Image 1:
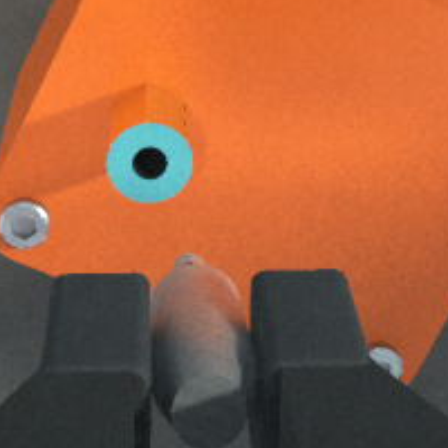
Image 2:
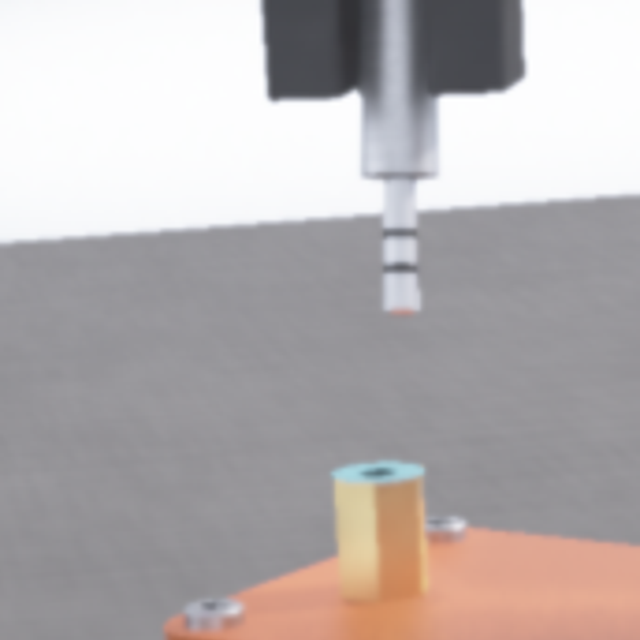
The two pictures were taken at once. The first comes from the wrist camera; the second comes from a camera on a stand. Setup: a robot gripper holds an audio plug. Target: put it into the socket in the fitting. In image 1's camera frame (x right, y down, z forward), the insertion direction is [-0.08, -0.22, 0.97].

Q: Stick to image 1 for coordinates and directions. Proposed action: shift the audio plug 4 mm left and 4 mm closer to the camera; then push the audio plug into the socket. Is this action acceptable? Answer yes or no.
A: No. Swing the audio plug's tail end 14° farther from the camera, pivoting on its leading end. Then make that move, and slide it straight in.
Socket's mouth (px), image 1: (149, 163)
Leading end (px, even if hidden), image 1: (189, 269)
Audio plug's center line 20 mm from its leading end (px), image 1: (197, 330)
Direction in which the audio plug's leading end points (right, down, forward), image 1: [-0.08, 0.02, 1.00]
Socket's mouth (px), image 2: (378, 473)
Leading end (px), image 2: (400, 315)
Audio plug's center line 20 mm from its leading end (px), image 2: (399, 117)
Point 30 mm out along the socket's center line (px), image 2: (363, 183)
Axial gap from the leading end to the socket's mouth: 17 mm
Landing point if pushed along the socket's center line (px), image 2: (408, 480)
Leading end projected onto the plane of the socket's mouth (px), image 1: (184, 195)
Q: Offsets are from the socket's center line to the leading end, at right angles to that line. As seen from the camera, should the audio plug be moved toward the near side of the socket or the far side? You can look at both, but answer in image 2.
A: far
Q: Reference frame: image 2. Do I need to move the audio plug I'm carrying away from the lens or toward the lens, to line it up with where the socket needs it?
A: I need to move it away from the lens.
